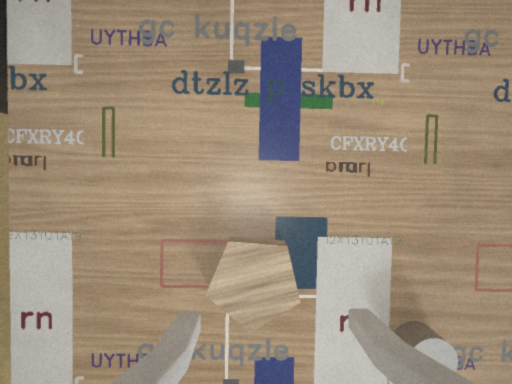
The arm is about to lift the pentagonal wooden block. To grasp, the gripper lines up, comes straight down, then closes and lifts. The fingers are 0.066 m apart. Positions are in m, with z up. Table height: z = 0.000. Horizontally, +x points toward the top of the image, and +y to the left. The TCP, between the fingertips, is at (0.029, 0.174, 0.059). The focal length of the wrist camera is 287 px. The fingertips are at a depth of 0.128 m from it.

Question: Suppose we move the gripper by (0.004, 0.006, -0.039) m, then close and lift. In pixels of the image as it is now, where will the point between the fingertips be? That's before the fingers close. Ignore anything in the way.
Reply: (259, 282)

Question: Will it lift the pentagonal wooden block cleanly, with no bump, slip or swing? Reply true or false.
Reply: false
